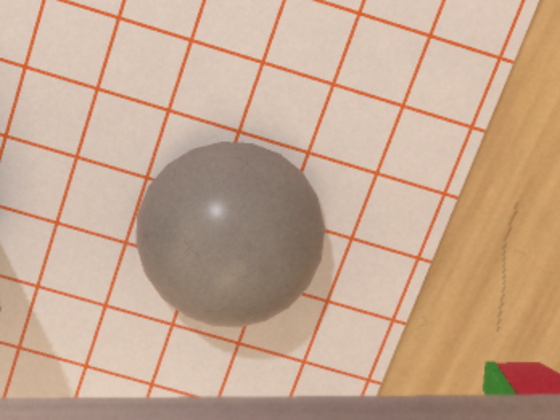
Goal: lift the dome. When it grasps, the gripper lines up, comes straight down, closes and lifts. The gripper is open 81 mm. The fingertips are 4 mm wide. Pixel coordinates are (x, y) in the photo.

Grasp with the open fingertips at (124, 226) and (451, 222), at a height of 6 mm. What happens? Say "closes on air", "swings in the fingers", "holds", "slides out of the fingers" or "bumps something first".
holds
